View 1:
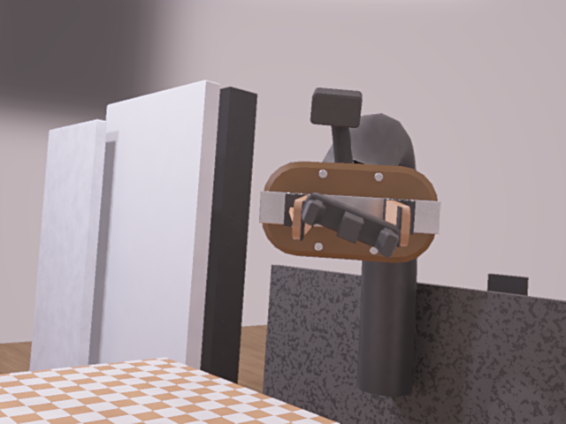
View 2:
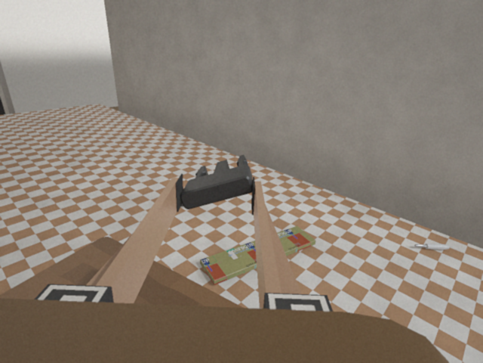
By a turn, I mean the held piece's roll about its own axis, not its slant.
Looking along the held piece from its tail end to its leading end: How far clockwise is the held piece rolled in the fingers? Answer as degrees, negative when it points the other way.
-19
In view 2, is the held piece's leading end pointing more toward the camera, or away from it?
Away
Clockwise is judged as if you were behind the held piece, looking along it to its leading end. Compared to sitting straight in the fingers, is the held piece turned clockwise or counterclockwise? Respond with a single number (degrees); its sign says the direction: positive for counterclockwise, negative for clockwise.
+19
